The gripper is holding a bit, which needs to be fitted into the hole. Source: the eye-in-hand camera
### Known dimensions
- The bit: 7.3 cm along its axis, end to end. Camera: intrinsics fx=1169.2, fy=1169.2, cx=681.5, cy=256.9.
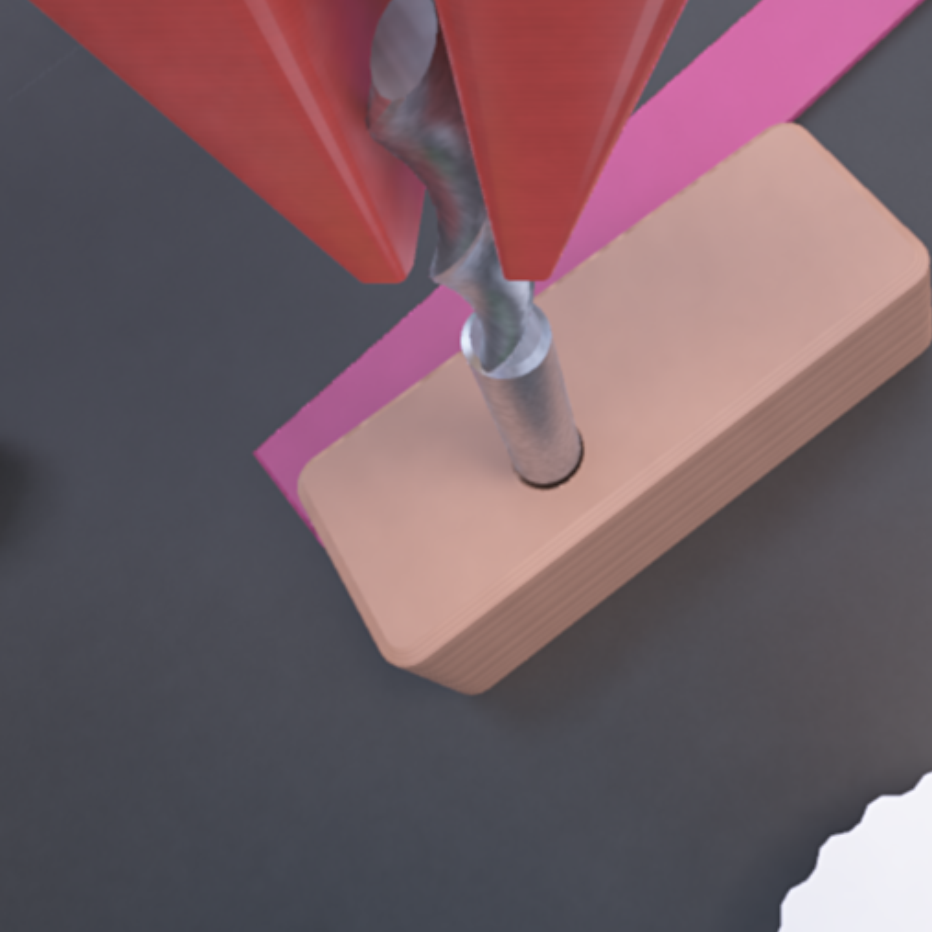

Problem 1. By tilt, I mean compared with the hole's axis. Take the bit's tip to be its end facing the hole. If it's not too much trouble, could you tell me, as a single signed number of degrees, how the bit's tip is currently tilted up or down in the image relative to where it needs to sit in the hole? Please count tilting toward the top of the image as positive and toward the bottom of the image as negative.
+2°
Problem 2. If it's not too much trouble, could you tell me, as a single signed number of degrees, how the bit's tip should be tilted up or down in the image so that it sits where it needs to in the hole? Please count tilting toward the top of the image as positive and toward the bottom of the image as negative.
-2°
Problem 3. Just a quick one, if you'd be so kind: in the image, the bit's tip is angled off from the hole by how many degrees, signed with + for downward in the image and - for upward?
-2°
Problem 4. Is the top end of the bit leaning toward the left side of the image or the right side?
Right side
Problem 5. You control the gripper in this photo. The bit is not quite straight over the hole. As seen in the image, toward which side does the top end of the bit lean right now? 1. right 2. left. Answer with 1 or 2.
1
